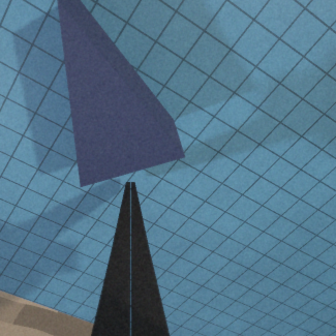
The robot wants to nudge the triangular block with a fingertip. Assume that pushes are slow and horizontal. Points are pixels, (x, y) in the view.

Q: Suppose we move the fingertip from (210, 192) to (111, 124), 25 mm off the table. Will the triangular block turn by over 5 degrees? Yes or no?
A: No
